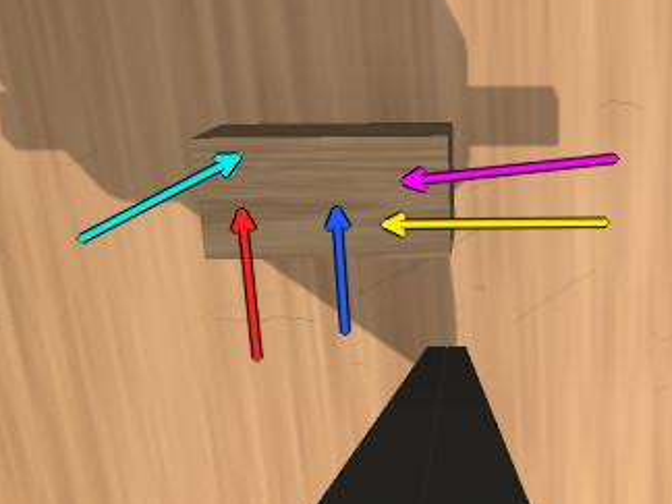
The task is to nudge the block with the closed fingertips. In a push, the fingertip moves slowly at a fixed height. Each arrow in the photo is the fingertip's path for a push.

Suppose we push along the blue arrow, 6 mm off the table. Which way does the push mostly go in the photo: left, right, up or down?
up

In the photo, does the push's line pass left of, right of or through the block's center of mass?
Through it

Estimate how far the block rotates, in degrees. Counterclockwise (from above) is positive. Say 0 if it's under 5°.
0
